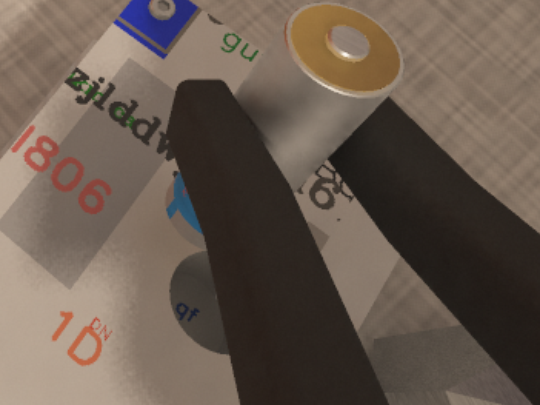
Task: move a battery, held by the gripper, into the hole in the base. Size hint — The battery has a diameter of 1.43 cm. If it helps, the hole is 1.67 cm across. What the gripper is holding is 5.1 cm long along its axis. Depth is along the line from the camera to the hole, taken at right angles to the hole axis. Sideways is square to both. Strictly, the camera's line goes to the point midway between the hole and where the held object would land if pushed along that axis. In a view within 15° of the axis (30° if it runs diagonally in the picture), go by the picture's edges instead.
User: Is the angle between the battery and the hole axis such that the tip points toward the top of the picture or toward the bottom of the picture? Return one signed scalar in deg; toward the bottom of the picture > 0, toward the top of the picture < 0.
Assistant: 9

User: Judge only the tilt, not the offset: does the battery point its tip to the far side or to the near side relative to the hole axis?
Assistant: near side

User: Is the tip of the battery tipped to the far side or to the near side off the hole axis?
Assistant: near side
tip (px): (208, 212)
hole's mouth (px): (219, 301)
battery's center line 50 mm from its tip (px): (345, 46)
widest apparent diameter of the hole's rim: 112 px
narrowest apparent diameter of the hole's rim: 90 px
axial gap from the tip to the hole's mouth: 0.0105 m
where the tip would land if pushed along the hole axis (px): (186, 226)
